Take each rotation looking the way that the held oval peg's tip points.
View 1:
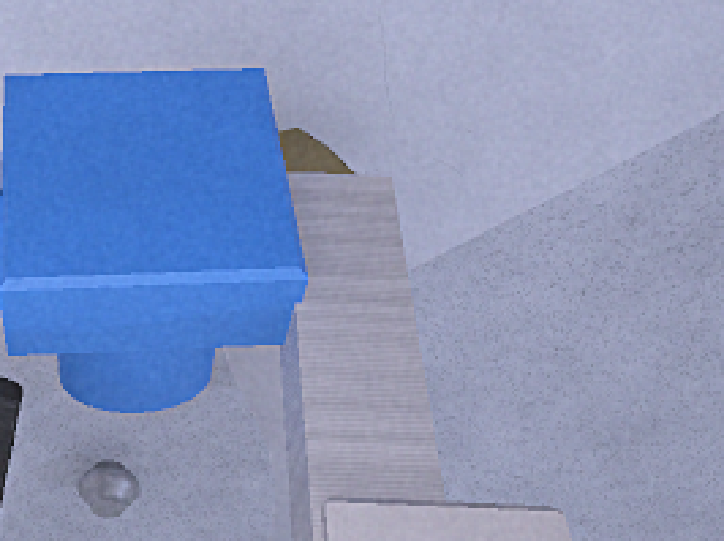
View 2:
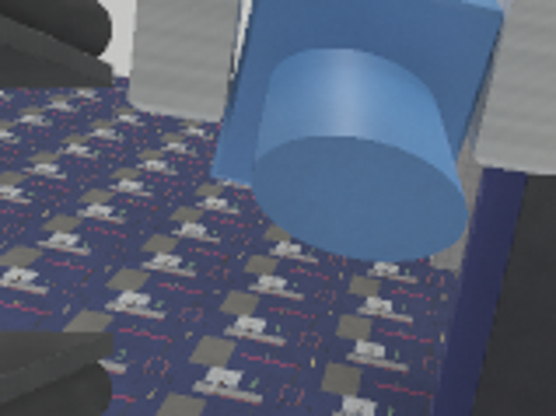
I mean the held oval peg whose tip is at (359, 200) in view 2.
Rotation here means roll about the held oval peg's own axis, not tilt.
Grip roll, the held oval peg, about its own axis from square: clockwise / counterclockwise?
counterclockwise
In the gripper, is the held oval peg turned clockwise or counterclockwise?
counterclockwise
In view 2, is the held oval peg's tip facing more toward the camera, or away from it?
toward
